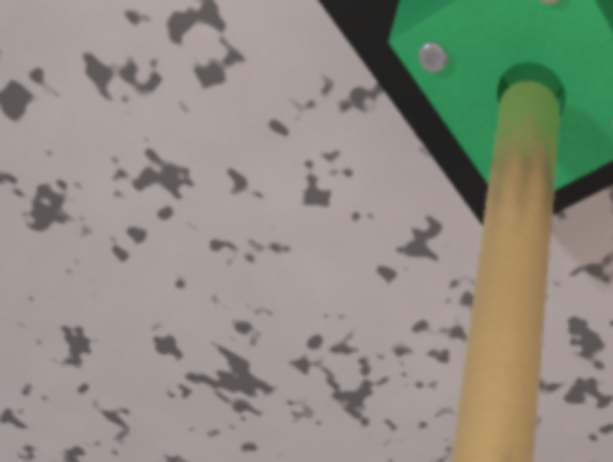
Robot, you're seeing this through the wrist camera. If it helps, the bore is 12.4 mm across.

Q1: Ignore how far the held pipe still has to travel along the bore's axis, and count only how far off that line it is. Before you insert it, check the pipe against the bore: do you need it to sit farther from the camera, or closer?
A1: Farther
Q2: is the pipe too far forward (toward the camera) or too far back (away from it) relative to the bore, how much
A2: too far forward, 0.8 mm
